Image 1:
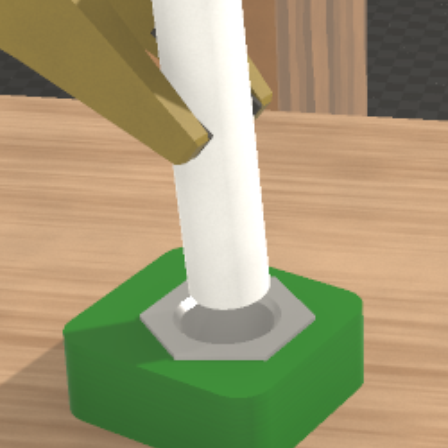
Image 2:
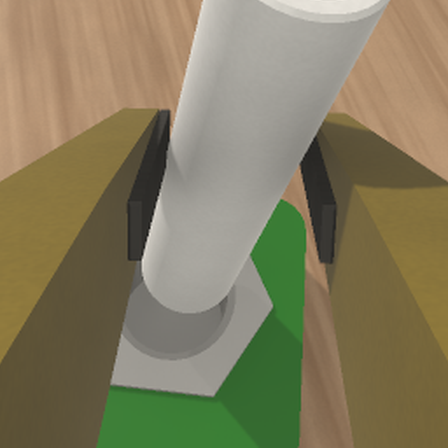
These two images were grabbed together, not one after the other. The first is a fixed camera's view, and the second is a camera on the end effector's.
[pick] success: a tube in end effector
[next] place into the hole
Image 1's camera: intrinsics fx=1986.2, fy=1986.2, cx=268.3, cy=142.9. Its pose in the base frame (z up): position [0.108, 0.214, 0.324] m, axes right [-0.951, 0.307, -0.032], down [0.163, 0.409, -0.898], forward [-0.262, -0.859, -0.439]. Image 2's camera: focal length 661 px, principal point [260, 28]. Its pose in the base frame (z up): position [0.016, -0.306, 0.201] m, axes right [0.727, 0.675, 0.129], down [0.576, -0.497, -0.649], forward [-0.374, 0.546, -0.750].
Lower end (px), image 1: [229, 285]
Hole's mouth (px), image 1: [227, 315]
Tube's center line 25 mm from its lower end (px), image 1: [220, 211]
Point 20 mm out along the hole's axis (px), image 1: [224, 255]
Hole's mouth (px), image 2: [174, 293]
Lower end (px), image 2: [189, 263]
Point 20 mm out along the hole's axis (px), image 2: [177, 263]
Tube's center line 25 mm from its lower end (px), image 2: [205, 221]
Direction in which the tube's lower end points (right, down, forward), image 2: [-0.22, 0.63, 0.74]
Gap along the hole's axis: 12 mm
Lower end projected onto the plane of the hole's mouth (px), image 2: [187, 281]
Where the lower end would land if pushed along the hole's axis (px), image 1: [231, 322]
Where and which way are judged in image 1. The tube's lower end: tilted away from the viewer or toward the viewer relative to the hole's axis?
Away
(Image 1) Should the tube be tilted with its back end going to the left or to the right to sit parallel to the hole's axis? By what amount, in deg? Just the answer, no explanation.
3 degrees right
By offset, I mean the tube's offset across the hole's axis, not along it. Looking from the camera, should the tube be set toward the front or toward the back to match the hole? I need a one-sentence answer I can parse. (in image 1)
It should be set toward the back.
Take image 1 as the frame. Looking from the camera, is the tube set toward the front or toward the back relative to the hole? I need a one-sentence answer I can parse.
It is set toward the front.
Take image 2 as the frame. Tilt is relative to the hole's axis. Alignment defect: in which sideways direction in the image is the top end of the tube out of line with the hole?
Right
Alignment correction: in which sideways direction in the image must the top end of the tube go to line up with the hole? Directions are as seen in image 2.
Left
